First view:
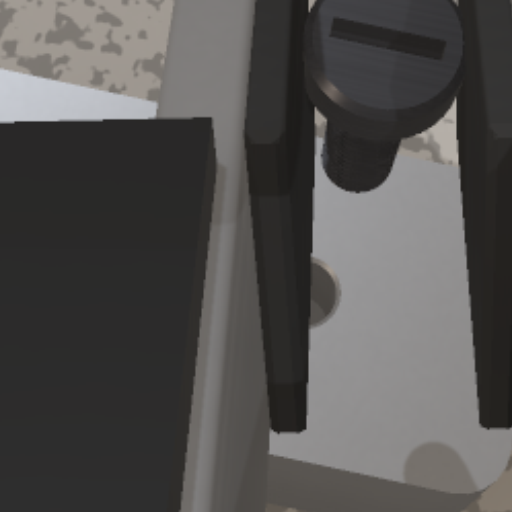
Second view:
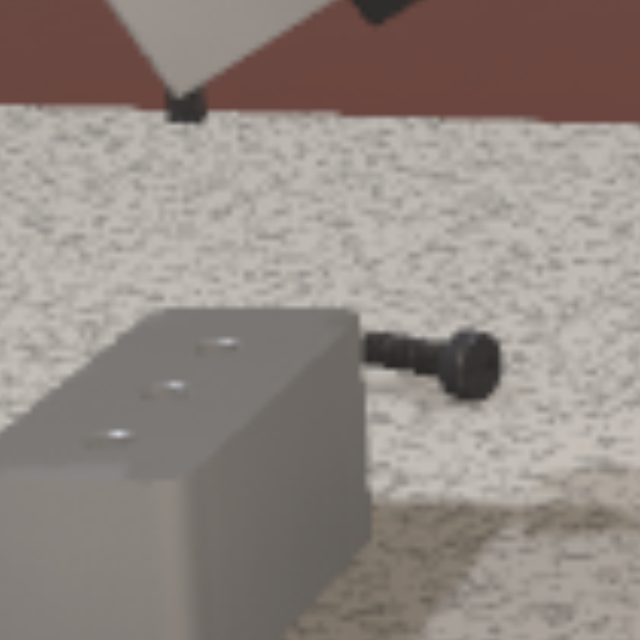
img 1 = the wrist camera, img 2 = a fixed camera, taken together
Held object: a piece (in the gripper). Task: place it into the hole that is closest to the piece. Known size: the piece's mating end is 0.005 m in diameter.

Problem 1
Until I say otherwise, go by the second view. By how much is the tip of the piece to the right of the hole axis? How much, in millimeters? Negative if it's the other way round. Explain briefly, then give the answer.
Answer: Leading end at [186, 119], hole at [217, 347]
Gap along the axis ≈ 26.9 mm
Pushed straight in, it lands at [200, 343]
Its miss has a component of 15.8 px to the left
Scale that way ≈ 8.43 px/mm
Offset = 15.8 / 8.43 = 1.9 mm
So: -1.9
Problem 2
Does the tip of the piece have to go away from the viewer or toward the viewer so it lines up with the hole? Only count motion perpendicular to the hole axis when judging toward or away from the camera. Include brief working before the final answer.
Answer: The second view: leading end at [186, 119], hole at [217, 347]
The first view: leading end at [357, 159], hole at [303, 292]
Let g be the gap along the axis, d the offset away from the second view's camera, and s the offset to the right in the second view
s ≈ -1.9 mm
In the second view it looks 26.6 mm out along the axis: 0.97 g + 0.25 d = 26.6
In the first view it looks 1.7 mm across the axis (right is positive): 0.95 d + 0.31 s = 1.7
Solving: g = 26.8 mm, d = 2.4 mm
So: toward
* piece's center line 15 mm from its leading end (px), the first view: [378, 75]
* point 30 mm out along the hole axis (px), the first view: [328, 174]
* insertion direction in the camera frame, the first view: [-0.08, 0.40, 0.91]
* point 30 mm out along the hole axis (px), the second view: [201, 96]
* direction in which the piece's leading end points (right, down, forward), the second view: [0.06, 0.99, 0.16]
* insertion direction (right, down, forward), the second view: [0.06, 0.99, 0.16]
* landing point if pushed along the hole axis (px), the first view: [329, 267]
